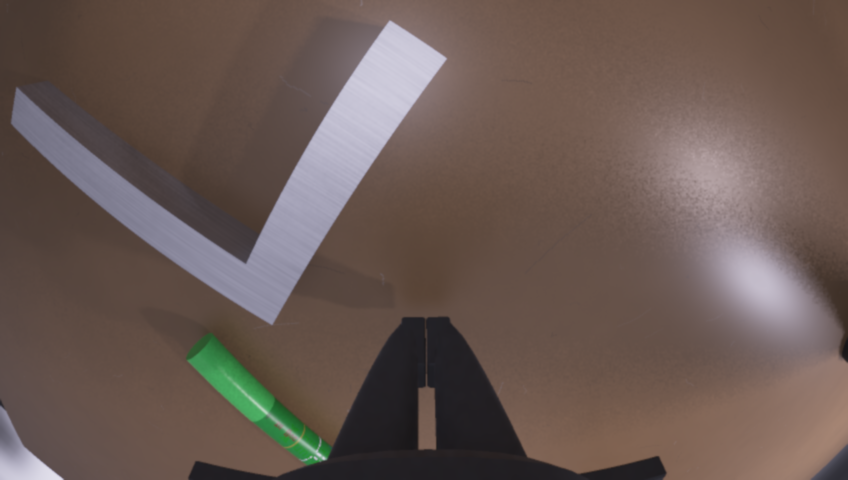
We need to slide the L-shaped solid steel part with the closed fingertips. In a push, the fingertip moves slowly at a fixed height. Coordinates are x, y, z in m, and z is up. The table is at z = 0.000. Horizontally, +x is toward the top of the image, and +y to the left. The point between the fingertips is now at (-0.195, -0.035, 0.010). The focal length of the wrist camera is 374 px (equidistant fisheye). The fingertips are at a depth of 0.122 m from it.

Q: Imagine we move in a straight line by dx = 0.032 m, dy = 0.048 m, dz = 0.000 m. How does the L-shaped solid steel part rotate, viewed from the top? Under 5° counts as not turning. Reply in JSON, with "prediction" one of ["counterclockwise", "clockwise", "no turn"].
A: {"prediction": "no turn"}

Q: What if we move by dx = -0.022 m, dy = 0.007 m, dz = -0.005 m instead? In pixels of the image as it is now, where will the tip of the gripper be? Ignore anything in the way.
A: (406, 366)

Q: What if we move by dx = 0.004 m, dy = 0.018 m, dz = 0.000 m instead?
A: (371, 318)

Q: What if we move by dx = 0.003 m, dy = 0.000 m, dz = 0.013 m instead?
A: (426, 348)

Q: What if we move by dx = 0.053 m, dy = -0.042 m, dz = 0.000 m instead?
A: (572, 175)
